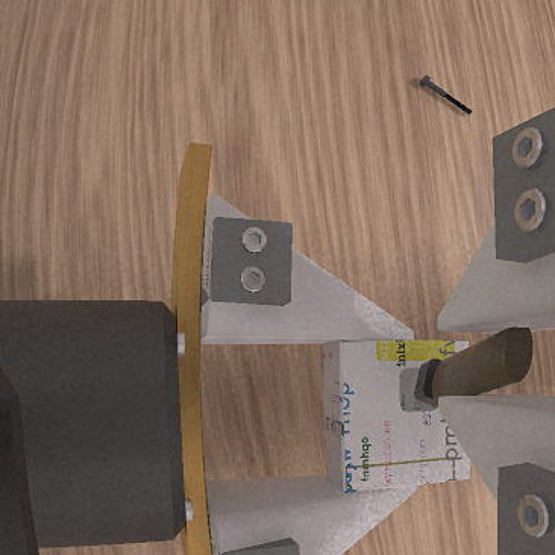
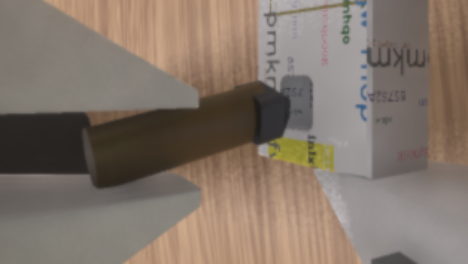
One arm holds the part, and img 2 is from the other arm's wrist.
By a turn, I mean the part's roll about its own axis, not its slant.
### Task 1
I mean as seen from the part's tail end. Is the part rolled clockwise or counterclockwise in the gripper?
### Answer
Clockwise
